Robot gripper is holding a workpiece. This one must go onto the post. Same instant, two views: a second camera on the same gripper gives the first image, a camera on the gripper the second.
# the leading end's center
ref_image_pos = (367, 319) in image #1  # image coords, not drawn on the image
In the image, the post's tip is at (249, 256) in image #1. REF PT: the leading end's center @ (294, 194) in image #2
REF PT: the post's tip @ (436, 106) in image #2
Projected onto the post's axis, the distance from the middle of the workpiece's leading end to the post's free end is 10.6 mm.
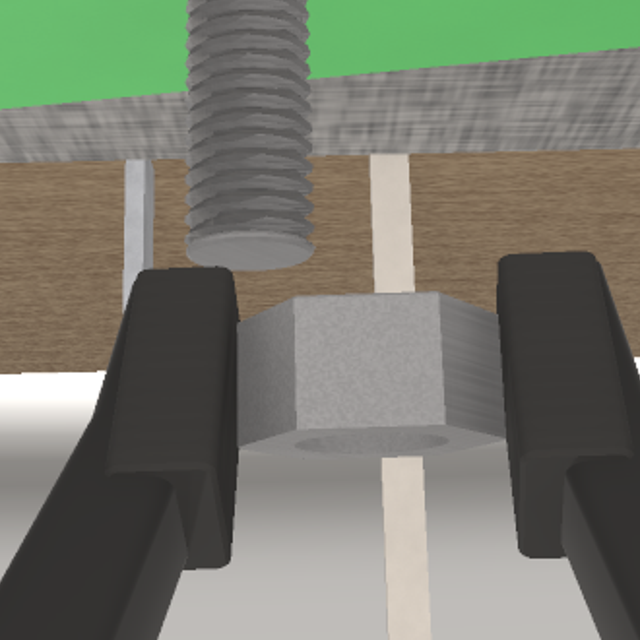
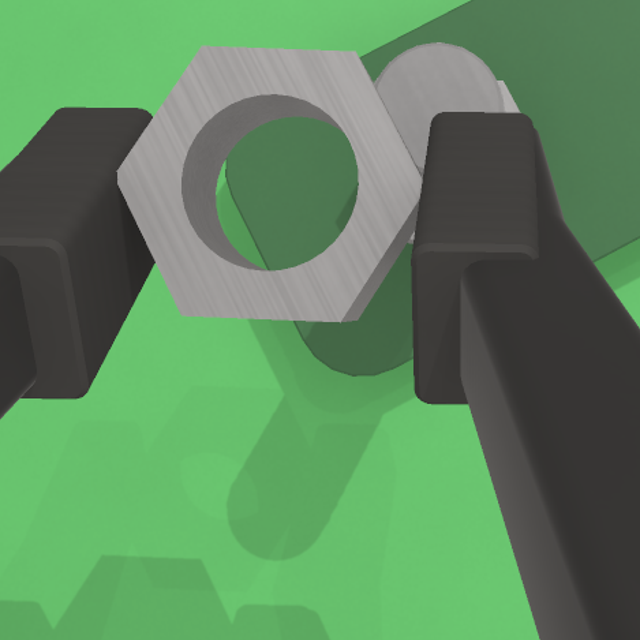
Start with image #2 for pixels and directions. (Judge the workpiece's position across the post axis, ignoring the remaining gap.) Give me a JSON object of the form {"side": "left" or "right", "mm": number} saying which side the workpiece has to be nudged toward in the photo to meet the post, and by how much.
{"side": "right", "mm": 14.3}

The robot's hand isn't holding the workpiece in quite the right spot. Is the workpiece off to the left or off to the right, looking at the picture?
It's off to the left.

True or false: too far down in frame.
True

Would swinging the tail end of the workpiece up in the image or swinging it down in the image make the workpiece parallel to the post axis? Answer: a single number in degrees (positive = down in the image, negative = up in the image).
0
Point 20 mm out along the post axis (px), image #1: (251, 423)
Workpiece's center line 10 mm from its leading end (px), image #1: (370, 410)
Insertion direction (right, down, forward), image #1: [-0.03, -0.95, 0.33]
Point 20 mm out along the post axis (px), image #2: (425, 73)
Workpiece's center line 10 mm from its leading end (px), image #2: (277, 185)
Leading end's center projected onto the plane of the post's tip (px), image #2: (310, 203)
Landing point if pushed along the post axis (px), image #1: (363, 226)

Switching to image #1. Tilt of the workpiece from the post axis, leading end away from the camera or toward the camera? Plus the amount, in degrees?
0°
